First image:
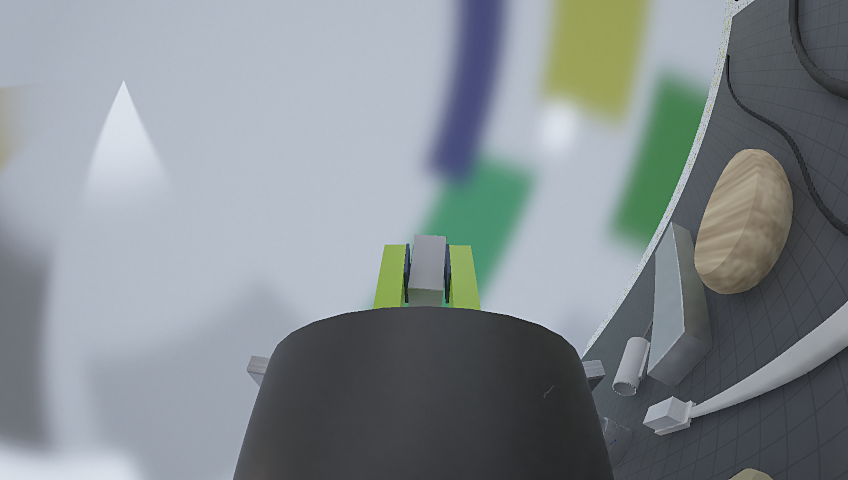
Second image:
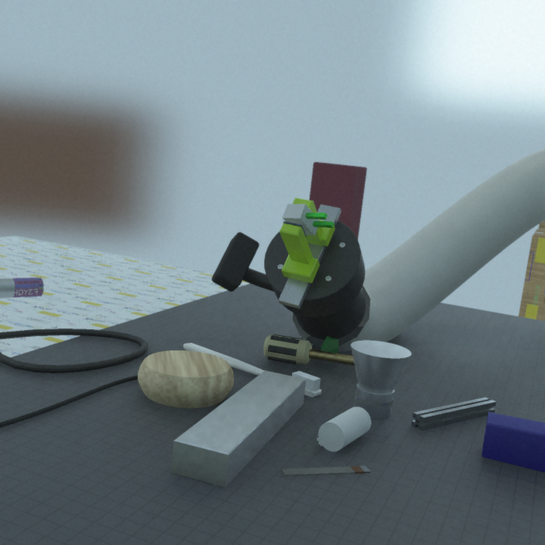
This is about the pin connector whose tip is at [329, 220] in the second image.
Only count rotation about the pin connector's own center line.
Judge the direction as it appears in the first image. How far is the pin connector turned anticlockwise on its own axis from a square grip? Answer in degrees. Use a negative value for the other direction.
-4

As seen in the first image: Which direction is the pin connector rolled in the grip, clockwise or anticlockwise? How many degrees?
clockwise, 4°

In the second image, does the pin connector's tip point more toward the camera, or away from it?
toward
